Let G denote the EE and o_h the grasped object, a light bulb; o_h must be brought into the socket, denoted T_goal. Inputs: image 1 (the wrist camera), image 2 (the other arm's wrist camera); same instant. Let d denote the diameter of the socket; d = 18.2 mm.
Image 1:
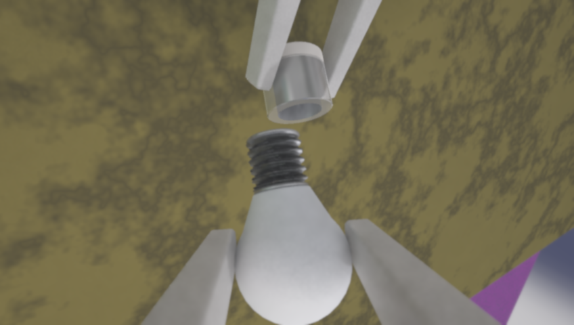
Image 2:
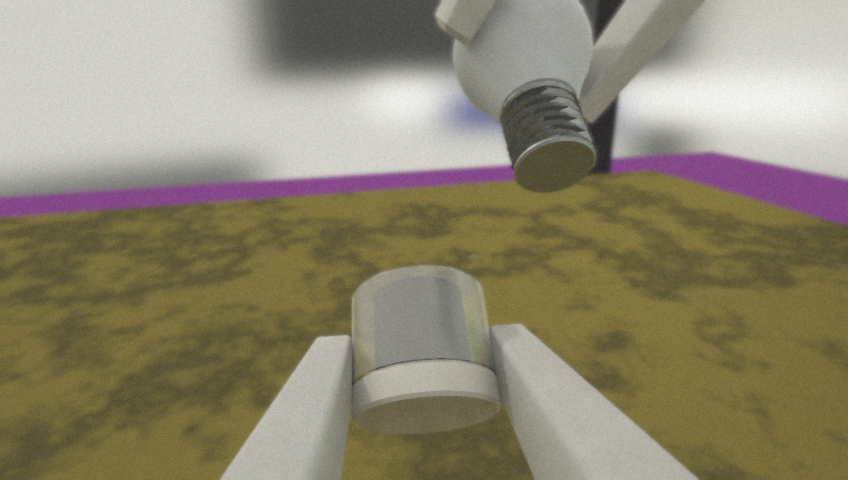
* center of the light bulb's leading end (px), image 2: (555, 168)
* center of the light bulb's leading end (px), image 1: (272, 137)
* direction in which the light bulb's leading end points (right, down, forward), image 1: [-0.17, -0.96, 0.21]
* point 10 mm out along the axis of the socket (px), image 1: (304, 135)
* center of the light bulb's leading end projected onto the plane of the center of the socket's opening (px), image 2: (577, 242)
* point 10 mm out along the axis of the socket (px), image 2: (414, 256)
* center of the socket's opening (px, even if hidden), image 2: (417, 297)
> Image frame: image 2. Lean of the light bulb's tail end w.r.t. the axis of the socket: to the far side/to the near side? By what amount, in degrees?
0 degrees
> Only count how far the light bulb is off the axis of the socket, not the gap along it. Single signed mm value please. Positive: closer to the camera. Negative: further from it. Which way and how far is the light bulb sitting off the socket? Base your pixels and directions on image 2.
11.3
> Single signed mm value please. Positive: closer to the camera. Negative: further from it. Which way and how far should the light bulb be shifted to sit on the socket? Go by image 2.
-11.3
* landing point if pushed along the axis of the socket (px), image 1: (263, 83)
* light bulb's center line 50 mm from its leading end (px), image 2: (511, 20)
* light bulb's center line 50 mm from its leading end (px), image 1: (301, 310)
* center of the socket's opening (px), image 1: (300, 112)
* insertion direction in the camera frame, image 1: [-0.17, -0.96, 0.21]
